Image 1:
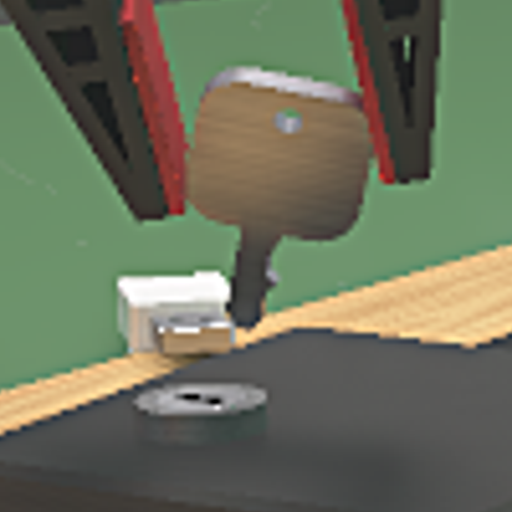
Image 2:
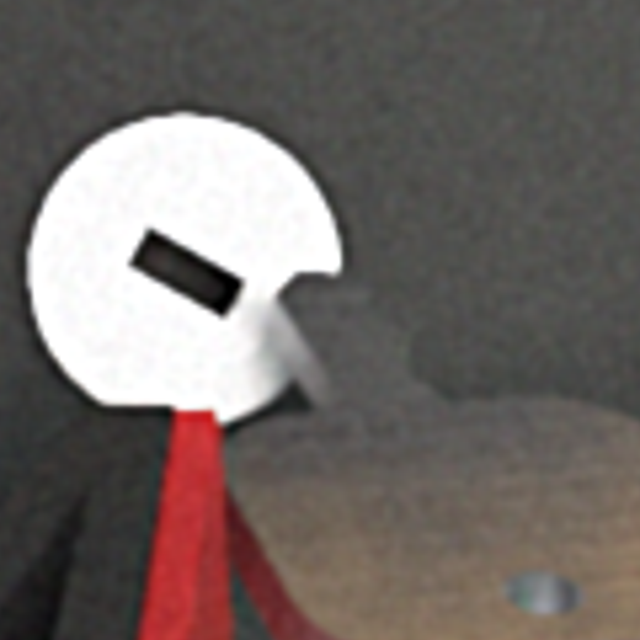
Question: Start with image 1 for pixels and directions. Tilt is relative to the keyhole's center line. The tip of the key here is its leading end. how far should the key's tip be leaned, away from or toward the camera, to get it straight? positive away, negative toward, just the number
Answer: -25°
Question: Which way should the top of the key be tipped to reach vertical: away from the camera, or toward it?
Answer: away
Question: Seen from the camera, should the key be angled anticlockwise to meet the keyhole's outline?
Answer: No
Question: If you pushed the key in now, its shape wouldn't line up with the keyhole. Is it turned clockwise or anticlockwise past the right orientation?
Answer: It's turned anticlockwise past it.
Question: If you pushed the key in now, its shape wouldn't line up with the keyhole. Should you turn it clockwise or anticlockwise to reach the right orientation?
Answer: Turn it clockwise.
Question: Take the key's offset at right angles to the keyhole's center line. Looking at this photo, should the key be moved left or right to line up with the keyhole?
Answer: It should be moved left.
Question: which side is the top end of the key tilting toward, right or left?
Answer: right
